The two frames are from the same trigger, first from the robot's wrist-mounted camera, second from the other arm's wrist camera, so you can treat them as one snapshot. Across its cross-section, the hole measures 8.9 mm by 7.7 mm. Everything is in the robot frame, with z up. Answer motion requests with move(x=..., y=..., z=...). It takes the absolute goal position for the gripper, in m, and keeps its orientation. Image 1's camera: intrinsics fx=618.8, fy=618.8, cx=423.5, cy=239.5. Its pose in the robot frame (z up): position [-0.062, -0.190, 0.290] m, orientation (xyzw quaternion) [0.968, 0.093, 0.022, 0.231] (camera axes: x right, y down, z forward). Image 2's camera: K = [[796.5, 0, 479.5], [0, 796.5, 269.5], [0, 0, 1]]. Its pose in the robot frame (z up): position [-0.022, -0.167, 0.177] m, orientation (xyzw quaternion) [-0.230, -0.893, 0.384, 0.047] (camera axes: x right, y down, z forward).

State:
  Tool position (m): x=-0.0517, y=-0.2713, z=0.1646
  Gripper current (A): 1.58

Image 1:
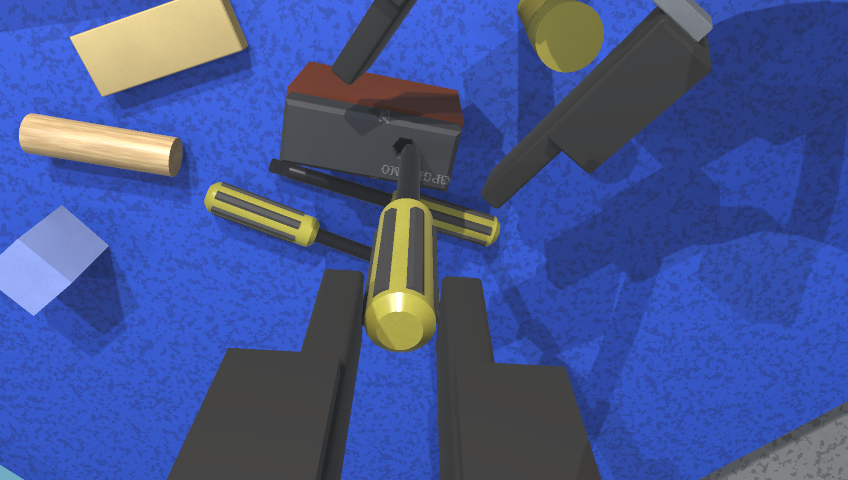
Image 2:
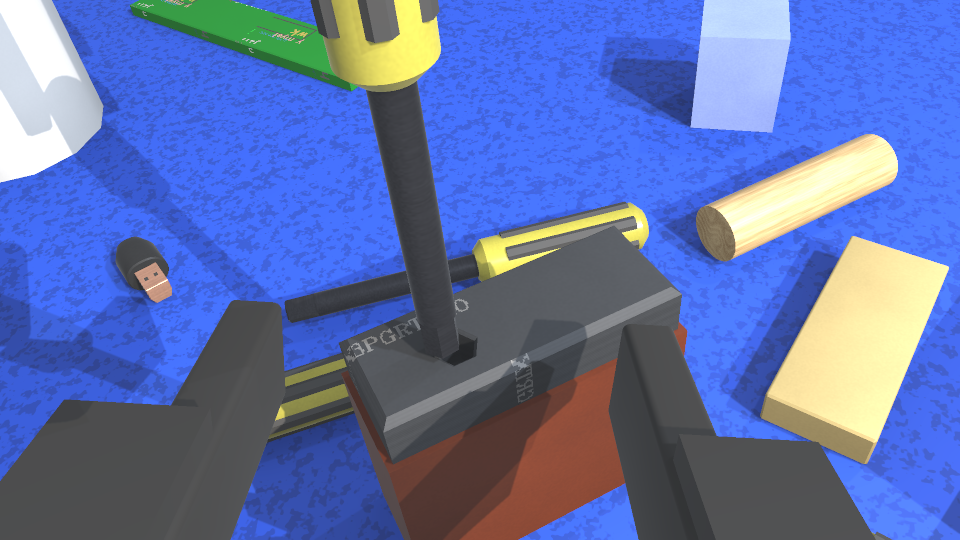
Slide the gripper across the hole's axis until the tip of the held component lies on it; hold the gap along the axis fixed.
move(x=-0.0544, y=-0.2711, z=0.1646)
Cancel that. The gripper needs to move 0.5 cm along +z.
move(x=-0.0517, y=-0.2713, z=0.1696)
